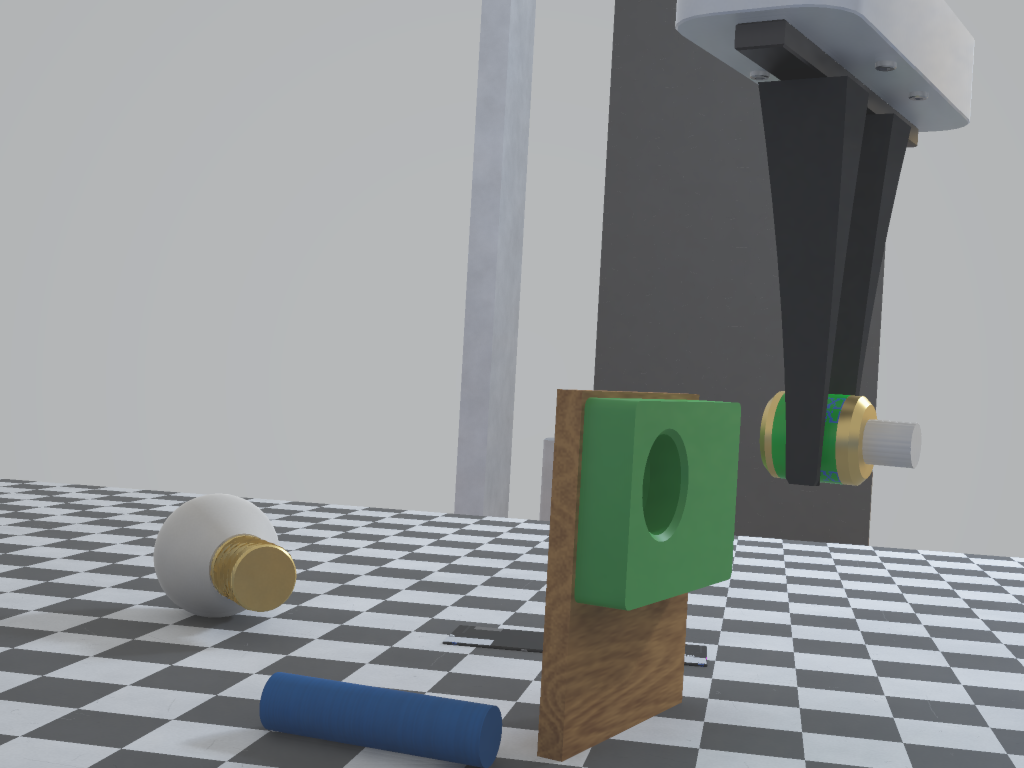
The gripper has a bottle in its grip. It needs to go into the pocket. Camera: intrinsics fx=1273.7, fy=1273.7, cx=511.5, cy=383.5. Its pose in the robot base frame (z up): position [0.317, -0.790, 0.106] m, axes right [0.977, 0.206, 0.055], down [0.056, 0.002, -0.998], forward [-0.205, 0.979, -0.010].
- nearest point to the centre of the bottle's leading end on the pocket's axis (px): [775, 496]
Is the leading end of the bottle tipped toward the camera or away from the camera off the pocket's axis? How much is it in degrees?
0 degrees
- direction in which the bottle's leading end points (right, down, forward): [-0.86, -0.06, 0.50]
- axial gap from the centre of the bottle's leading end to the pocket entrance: 32.2 mm
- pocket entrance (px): [666, 485]
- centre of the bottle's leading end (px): [771, 433]
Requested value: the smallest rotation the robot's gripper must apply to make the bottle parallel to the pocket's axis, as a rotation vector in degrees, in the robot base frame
[0, 0, 0]
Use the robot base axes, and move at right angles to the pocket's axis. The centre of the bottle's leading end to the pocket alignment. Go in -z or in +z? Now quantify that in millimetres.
-z, 17.0 mm
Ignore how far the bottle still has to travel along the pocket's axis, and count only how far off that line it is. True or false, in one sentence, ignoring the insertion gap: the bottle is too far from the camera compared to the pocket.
False, it is not too far from the camera.
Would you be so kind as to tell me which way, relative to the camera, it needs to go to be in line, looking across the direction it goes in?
Away from the camera
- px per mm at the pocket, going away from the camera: 1.4
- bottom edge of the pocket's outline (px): [662, 535]
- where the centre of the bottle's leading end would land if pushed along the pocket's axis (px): [660, 425]
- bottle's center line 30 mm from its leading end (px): [885, 443]
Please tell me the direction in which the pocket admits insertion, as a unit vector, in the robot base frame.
[-0.95, 0.32, 0.00]
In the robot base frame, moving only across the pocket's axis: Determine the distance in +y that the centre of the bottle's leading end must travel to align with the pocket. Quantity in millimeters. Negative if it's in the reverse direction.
+5.7
